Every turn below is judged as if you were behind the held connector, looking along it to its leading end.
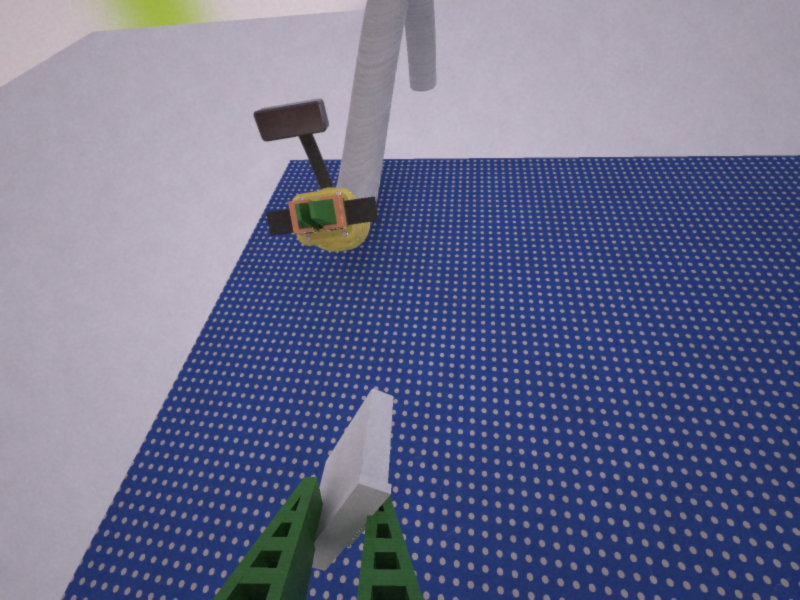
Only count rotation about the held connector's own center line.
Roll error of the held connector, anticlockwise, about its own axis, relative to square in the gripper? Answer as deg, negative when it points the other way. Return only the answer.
-28
